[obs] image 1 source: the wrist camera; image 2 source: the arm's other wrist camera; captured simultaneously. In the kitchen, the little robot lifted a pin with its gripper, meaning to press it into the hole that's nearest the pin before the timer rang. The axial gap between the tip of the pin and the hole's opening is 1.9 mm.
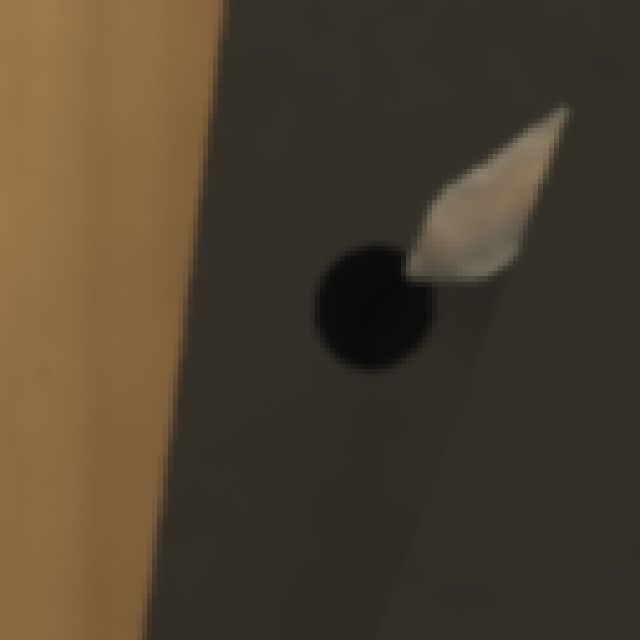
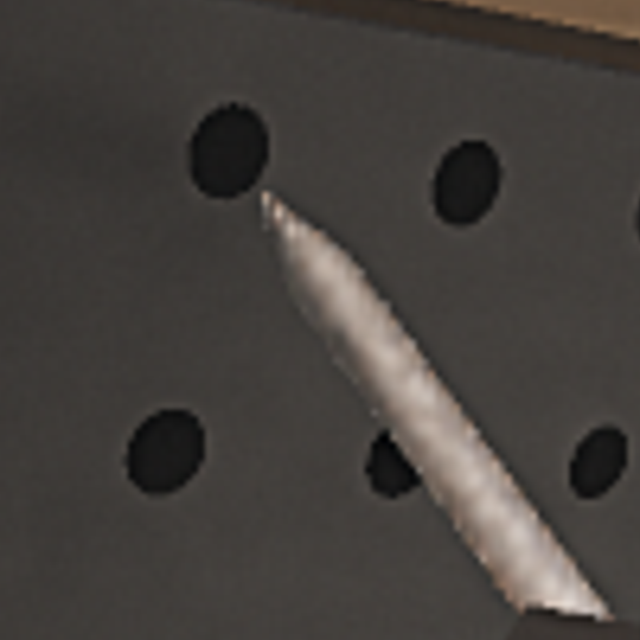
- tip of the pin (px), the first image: (412, 271)
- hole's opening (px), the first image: (374, 306)
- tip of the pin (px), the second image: (262, 195)
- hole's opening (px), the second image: (229, 152)
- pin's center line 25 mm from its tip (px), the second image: (512, 543)
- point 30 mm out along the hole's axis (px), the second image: (577, 319)
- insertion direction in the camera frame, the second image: [-0.67, -0.41, 0.62]
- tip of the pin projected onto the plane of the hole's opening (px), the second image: (243, 186)
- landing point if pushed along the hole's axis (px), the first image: (418, 276)
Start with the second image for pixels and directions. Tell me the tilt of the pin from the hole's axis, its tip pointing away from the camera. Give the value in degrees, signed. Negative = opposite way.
-23
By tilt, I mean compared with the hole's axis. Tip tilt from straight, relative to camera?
23° toward the camera.
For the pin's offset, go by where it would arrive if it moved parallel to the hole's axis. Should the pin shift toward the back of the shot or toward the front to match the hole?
Toward the front
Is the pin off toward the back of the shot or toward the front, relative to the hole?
Toward the back
